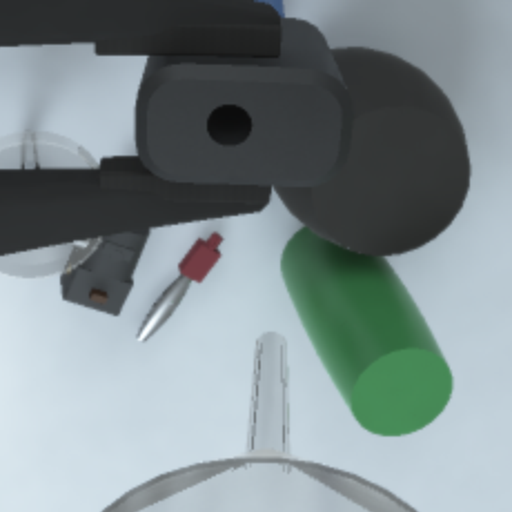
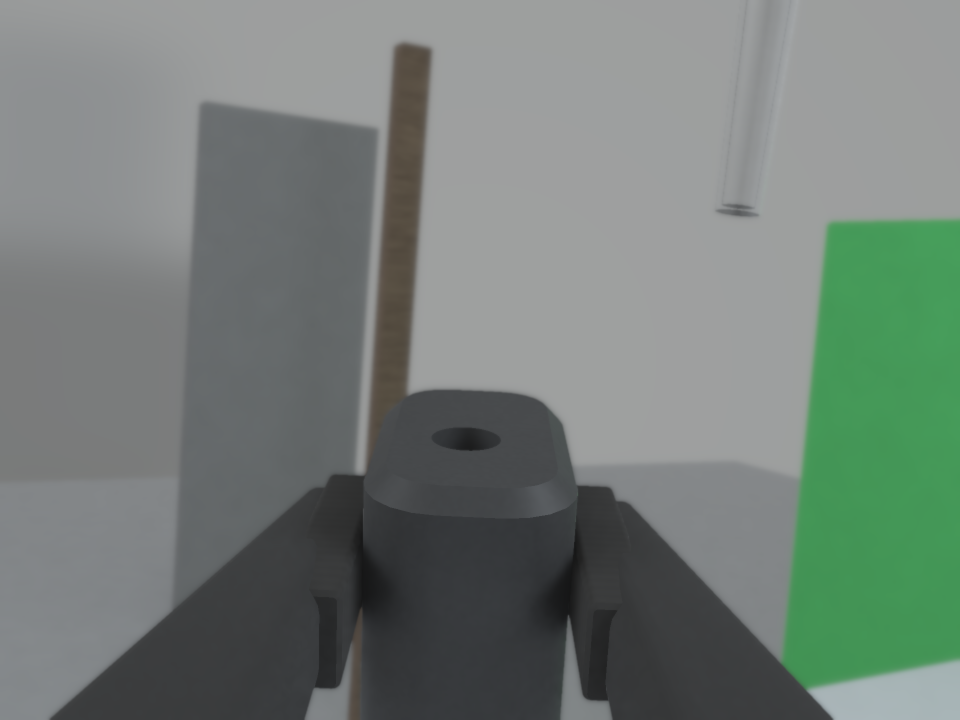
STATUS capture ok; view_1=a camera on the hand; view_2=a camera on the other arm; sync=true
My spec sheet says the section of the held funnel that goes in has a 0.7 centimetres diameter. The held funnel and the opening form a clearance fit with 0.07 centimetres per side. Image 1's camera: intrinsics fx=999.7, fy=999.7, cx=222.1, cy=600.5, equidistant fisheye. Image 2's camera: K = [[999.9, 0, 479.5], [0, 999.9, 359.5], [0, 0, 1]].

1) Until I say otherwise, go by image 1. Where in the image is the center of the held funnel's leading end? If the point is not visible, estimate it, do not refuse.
(271, 344)

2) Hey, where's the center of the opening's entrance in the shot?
(229, 125)

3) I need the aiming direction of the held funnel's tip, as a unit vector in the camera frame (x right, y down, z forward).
[0.05, -0.72, 0.69]

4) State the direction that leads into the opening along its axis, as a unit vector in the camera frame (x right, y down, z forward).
[0.00, -0.70, 0.71]

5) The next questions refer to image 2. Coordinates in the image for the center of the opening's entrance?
(466, 438)

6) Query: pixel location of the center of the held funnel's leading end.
(737, 213)

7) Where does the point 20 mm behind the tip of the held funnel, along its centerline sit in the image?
(762, 41)

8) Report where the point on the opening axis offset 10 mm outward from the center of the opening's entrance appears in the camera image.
(469, 358)

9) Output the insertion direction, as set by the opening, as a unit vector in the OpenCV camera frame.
[-0.05, 0.97, 0.26]

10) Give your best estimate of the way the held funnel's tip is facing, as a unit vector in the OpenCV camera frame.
[-0.07, 0.95, 0.31]

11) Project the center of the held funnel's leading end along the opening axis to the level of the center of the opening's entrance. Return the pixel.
(713, 427)

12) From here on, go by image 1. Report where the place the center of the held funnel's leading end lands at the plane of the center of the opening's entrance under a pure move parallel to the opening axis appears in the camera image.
(265, 276)

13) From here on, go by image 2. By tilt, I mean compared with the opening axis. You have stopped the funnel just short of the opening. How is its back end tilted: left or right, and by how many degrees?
Right, 2°

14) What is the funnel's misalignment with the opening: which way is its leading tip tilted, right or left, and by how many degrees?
Left, 2 degrees

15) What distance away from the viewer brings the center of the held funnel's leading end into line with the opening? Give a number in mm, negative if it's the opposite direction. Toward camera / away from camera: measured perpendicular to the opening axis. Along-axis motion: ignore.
-12.5

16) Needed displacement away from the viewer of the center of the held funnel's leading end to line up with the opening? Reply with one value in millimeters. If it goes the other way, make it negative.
-12.5

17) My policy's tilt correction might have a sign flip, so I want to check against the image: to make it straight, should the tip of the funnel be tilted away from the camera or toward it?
The tip should be tilted toward the camera.

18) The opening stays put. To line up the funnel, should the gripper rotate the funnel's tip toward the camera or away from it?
Rotate the tip 3° toward the camera.
